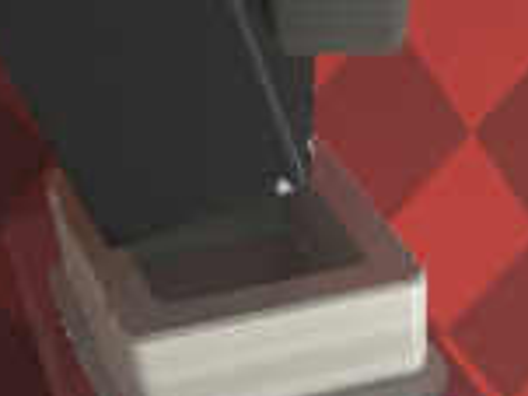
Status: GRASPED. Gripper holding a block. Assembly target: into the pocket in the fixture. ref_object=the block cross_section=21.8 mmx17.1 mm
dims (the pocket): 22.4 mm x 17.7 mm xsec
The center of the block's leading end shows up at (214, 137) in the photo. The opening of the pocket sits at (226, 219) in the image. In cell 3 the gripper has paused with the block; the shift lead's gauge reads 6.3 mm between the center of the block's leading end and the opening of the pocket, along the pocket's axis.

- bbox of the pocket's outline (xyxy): [92, 146, 371, 306]
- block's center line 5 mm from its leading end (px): (185, 71)
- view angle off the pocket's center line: 65 deg
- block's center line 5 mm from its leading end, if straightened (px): (205, 64)
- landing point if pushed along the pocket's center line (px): (224, 219)
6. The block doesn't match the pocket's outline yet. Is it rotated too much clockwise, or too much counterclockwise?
It's rotated too much clockwise.
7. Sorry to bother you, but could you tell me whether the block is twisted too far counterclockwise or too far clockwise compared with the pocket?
Clockwise
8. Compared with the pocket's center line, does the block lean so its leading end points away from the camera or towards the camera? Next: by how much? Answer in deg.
away, 4 deg
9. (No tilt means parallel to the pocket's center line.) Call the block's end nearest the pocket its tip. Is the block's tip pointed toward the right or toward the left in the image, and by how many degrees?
Toward the right, 18°
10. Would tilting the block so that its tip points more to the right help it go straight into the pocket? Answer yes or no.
no
